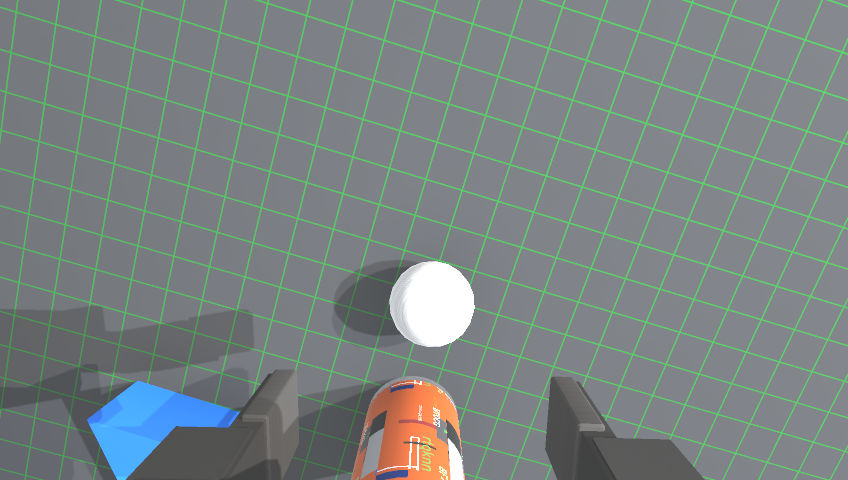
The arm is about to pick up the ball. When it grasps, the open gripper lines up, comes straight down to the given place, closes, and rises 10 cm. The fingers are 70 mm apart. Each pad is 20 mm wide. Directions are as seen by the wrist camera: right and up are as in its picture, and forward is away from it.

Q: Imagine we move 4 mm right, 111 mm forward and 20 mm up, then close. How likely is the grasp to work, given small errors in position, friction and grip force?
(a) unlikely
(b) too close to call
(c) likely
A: c

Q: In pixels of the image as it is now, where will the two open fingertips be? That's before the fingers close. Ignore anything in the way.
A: (364, 291) and (496, 294)
